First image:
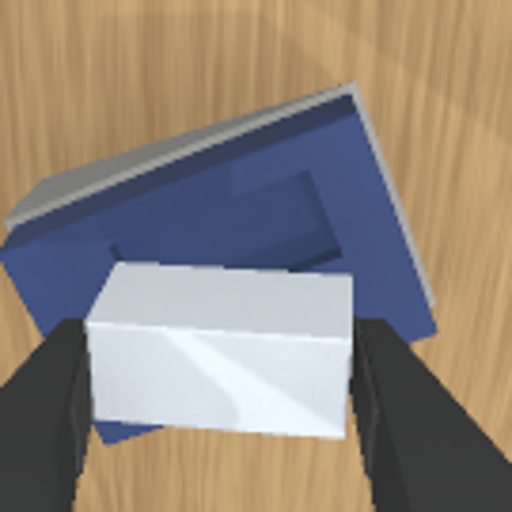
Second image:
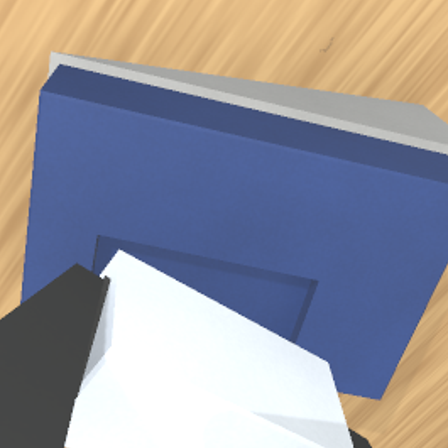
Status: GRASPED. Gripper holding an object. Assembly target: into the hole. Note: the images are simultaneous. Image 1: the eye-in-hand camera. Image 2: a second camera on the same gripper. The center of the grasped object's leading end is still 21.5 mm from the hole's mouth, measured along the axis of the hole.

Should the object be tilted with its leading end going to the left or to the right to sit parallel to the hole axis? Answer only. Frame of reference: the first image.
Left
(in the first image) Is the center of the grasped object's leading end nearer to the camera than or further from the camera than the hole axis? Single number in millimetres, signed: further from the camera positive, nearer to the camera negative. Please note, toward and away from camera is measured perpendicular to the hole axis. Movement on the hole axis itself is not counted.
4.1
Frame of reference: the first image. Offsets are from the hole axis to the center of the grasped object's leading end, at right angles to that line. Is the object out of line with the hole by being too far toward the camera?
No
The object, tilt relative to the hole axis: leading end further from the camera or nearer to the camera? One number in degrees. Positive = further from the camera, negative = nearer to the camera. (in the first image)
-1
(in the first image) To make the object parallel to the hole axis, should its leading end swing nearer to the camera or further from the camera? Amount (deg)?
1° further
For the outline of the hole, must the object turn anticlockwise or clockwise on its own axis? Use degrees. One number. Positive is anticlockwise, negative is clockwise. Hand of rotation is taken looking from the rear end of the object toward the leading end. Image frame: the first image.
23
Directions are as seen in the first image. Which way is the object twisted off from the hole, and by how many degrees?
Clockwise, 23°
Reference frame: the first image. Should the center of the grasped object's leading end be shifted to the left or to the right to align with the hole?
Left
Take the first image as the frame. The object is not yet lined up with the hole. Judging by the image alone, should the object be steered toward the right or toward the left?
Toward the left
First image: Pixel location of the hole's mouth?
(225, 251)
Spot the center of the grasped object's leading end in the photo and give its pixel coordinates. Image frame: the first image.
(233, 314)
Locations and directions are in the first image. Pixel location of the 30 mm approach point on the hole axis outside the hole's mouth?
(220, 315)
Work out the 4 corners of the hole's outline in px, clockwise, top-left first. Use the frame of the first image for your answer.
(107, 246), (308, 169), (343, 256), (148, 326)
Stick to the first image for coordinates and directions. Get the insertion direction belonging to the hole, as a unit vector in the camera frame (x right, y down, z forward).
[0.02, -0.44, 0.90]
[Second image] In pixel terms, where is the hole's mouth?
(199, 299)
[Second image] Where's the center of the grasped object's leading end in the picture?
(197, 345)
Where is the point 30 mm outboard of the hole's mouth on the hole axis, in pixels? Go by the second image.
(192, 397)
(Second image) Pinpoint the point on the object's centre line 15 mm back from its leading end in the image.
(201, 405)
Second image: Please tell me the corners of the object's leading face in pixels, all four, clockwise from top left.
(120, 251), (322, 360), (259, 421), (62, 328)
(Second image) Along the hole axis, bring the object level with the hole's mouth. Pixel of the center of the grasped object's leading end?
(201, 280)
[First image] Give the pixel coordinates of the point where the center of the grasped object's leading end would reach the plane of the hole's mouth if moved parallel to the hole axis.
(235, 269)
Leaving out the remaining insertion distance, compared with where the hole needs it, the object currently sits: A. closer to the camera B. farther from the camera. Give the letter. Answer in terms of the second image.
A
